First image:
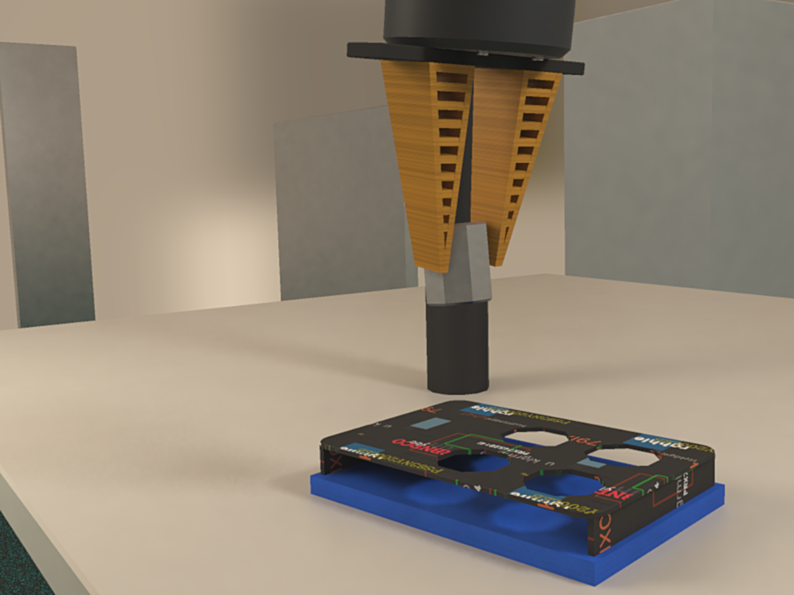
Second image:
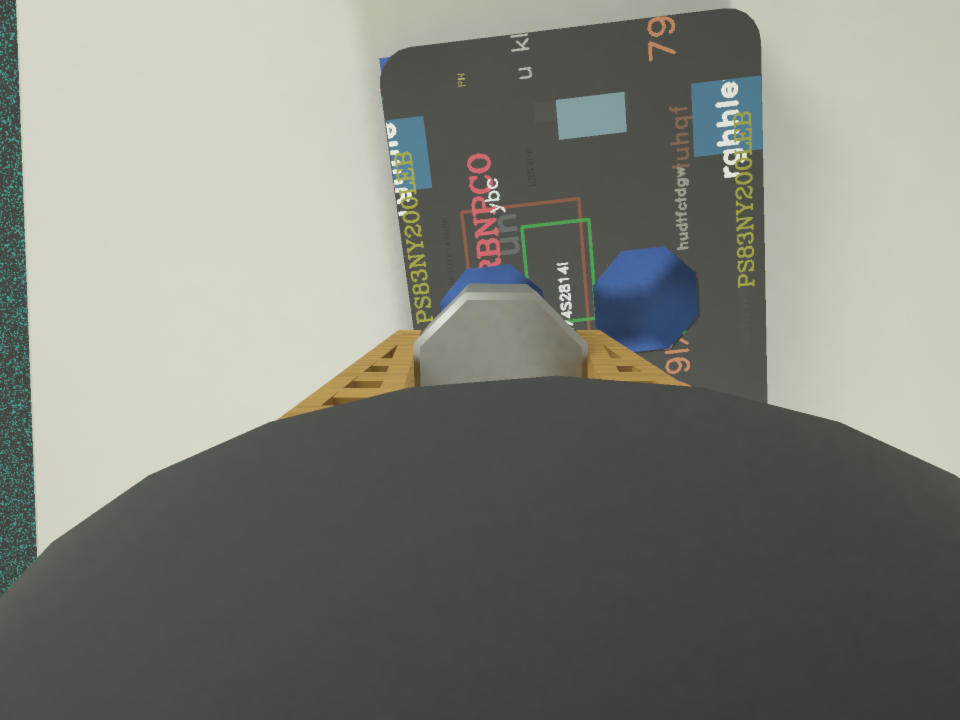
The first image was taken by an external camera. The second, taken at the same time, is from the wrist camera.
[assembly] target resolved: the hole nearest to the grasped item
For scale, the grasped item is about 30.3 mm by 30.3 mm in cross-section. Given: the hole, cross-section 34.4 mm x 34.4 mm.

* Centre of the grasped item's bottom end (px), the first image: (460, 302)
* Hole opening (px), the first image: (473, 460)
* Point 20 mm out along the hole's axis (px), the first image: (472, 418)
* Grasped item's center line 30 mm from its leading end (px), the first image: (454, 238)
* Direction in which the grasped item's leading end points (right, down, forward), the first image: [0.09, 0.99, 0.06]
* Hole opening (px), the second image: (493, 318)
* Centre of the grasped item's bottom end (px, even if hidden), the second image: (497, 351)
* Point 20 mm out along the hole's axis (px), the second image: (495, 330)
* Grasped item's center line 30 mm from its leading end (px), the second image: (499, 374)
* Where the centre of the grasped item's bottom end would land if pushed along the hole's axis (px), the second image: (491, 299)
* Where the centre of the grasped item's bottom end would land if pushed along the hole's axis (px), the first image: (463, 457)
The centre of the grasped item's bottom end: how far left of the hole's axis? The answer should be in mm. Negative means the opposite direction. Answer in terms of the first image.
4.8
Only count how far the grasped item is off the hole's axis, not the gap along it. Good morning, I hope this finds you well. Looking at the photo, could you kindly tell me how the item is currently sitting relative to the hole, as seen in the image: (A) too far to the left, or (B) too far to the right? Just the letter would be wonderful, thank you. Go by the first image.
A
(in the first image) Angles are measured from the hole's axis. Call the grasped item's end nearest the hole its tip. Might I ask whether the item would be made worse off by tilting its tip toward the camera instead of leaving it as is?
Yes
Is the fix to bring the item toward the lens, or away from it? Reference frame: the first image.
Toward the lens, 4.1 mm.
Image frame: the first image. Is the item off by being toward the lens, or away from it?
Away from the lens, 4.1 mm.
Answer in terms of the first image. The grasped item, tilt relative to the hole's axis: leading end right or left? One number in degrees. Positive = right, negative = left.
4
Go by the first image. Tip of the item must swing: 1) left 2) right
1
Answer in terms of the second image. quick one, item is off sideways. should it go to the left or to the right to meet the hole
to the right
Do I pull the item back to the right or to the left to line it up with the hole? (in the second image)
right
